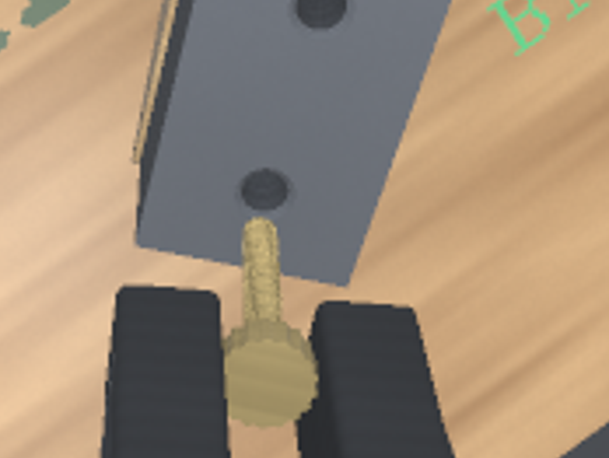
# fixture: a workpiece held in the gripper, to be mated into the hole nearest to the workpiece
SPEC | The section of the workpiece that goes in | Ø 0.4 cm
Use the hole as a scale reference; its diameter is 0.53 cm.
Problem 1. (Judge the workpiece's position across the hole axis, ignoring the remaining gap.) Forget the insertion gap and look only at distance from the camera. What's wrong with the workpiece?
Too far from the camera.

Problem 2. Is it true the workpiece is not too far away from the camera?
No

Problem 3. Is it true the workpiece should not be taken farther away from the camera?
Yes

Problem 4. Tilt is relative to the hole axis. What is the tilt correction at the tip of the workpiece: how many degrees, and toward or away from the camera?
7° toward the camera

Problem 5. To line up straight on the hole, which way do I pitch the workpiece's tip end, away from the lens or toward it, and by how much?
Toward the lens, 7°

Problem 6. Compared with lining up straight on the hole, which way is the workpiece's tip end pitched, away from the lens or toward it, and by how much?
Away from the lens, 7°

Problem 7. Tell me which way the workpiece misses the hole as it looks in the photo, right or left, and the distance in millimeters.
Left, 1.0 millimeters
